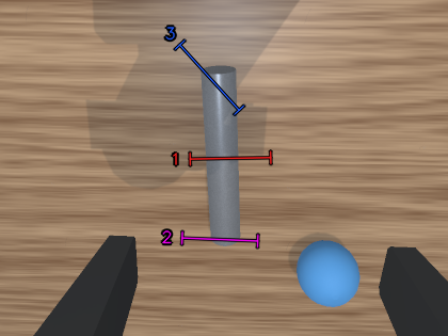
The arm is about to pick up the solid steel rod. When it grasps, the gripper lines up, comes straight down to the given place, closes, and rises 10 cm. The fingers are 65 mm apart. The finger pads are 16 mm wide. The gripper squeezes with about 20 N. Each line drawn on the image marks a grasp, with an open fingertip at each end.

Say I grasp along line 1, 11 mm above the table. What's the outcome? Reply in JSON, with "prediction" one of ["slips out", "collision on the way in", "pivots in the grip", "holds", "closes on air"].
{"prediction": "holds"}
